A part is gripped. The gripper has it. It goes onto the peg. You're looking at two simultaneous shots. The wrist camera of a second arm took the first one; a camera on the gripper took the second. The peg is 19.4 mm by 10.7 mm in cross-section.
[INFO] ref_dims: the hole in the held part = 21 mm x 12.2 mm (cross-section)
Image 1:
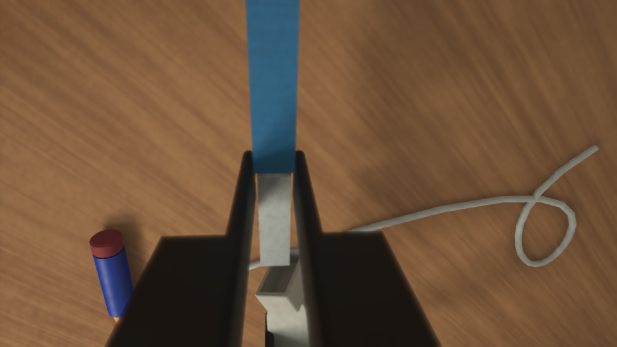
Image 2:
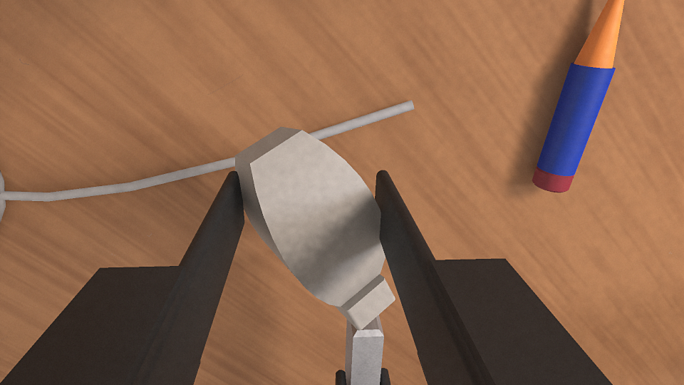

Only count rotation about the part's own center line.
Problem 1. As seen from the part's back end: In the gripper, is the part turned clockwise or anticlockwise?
anticlockwise
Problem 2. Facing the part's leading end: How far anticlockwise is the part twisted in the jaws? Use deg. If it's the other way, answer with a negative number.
-26
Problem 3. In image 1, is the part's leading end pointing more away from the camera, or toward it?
toward
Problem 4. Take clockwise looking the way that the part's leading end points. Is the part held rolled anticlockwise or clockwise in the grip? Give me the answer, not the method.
anticlockwise
